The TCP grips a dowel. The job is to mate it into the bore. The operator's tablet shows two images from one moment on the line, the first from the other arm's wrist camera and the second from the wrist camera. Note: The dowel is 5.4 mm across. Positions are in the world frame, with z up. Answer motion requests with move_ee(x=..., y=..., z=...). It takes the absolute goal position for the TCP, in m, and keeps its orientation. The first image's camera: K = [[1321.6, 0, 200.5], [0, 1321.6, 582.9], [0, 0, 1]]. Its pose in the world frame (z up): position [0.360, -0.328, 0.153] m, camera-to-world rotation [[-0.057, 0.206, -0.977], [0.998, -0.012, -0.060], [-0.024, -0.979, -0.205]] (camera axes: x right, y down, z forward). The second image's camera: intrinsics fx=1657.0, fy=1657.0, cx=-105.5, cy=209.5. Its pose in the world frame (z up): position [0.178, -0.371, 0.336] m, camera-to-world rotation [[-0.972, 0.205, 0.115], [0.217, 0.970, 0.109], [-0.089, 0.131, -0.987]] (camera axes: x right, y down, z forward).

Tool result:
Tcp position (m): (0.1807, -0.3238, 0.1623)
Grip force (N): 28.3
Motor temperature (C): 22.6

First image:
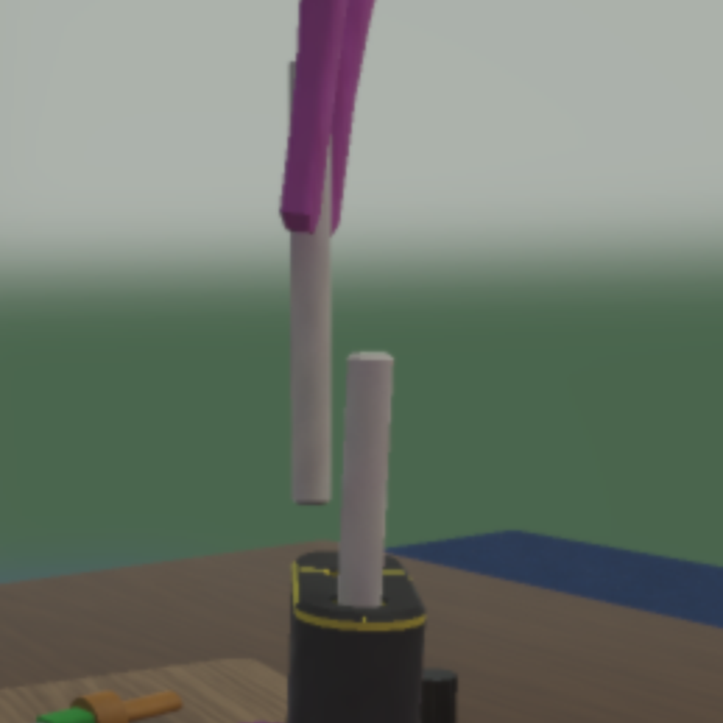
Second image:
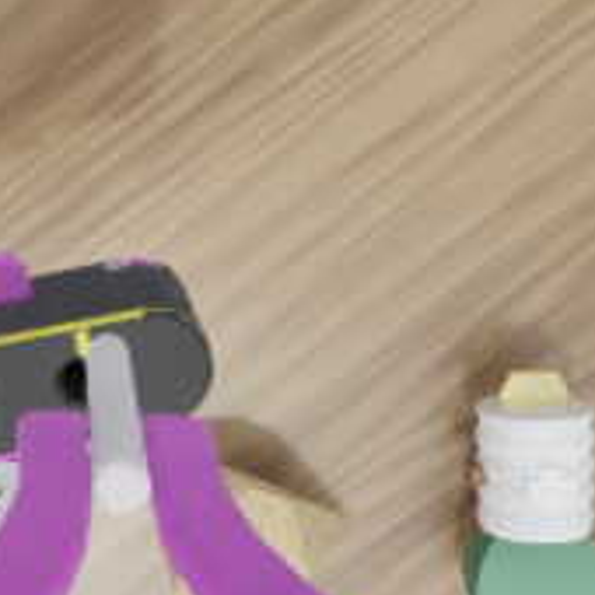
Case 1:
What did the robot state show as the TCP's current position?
(0.1807, -0.3238, 0.1623)
